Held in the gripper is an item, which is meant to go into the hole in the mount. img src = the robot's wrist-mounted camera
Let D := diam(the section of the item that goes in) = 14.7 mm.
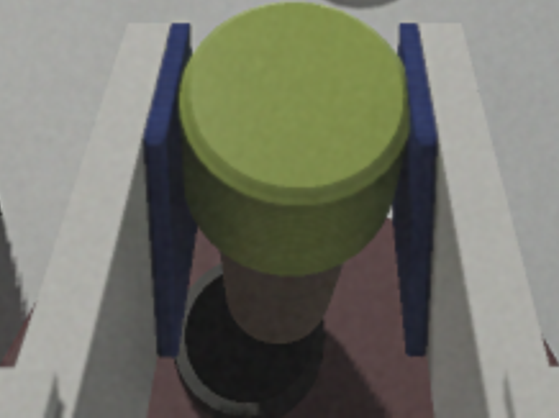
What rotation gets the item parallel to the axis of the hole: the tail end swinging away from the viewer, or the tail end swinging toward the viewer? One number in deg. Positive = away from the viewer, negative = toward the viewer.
0
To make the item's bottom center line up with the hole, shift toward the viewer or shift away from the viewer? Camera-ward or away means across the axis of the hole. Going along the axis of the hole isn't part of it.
Toward
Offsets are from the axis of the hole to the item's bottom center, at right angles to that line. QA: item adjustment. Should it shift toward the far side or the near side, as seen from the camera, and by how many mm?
Near side, 2 mm
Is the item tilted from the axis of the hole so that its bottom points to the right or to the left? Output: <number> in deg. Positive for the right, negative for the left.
0
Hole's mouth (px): (249, 331)
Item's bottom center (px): (278, 287)
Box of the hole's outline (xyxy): [184, 267, 313, 402]
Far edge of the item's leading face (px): (282, 236)
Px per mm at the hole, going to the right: 8.6
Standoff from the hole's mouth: 7 mm
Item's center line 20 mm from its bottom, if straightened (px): (287, 198)
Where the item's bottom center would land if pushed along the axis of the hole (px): (276, 314)
